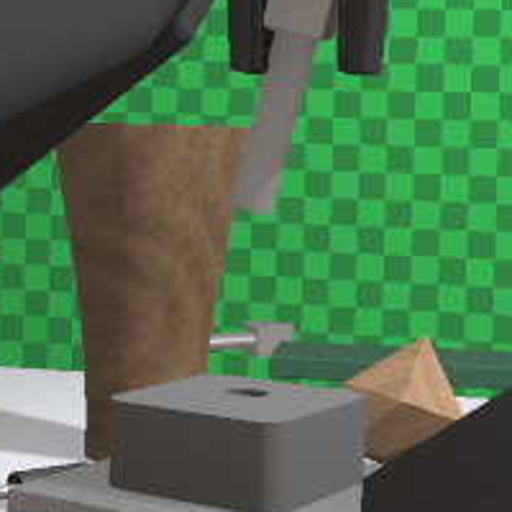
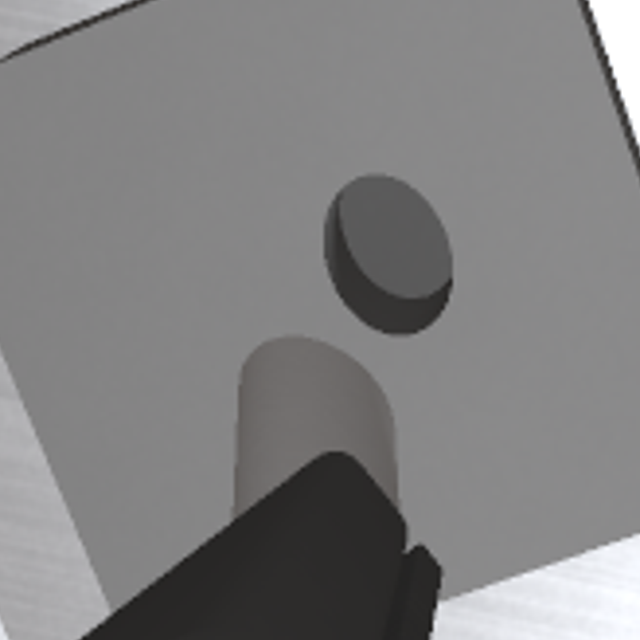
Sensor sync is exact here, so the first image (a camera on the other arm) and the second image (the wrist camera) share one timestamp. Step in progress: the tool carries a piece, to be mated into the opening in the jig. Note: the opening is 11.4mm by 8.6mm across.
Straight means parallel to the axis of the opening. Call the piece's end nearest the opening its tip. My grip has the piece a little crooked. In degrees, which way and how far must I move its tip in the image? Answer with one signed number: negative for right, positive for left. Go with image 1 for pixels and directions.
-13°

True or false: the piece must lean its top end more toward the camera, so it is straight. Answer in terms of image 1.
False

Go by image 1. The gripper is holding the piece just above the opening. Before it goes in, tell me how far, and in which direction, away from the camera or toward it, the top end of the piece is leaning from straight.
9 degrees, toward the camera

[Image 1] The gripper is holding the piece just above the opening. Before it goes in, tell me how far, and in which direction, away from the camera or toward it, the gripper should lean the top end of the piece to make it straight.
9 degrees, away from the camera

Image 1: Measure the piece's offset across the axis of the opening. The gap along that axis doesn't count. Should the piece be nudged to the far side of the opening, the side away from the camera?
Yes

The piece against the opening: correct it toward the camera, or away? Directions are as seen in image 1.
away

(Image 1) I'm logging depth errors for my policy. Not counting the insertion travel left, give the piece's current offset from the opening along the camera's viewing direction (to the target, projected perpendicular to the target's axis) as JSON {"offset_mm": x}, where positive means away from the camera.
{"offset_mm": -0.6}
